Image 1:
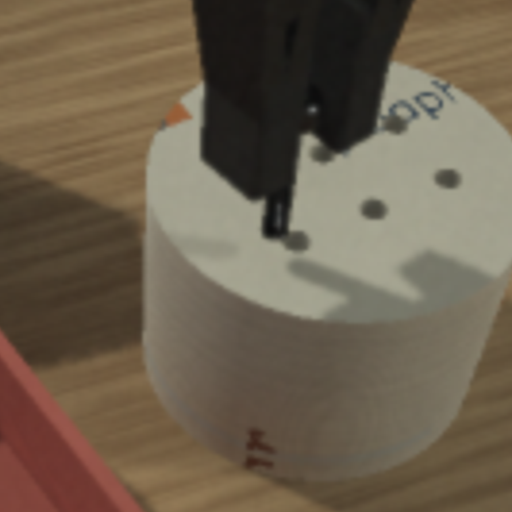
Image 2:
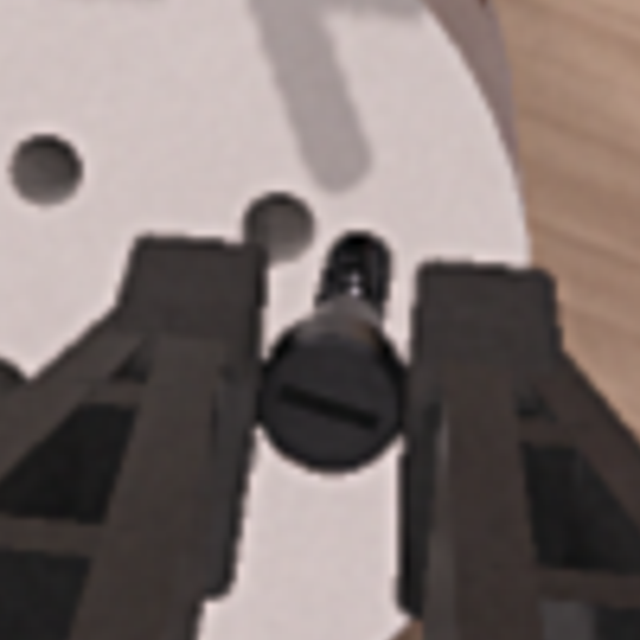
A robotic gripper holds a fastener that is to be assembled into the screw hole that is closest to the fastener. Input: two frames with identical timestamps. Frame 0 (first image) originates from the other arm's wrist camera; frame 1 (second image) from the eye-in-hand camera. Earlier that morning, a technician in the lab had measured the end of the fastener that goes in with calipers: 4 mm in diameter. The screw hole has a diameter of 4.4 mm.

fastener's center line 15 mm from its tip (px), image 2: (339, 356)

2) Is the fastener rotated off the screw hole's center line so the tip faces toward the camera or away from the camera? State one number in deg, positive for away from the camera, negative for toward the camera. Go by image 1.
-4
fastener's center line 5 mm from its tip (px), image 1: (278, 204)
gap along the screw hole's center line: 4.3 mm
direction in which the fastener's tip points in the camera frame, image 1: [-0.03, 0.56, 0.83]
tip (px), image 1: (274, 232)

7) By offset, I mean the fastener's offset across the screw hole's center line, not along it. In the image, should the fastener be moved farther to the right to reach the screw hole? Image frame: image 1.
Yes
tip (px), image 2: (360, 261)

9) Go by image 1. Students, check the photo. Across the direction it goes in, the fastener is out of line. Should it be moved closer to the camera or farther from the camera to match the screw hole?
Farther

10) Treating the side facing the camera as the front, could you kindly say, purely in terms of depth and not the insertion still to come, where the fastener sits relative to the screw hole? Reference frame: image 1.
In front of it
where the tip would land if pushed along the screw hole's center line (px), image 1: (271, 254)
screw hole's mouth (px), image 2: (278, 228)
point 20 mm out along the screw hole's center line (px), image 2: (261, 338)
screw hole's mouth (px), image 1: (296, 241)
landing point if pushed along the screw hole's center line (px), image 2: (361, 239)
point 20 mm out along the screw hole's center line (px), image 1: (315, 128)

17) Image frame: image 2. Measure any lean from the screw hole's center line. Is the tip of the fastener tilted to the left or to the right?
The tip is tilted to the right.

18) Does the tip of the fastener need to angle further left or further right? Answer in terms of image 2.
Further left
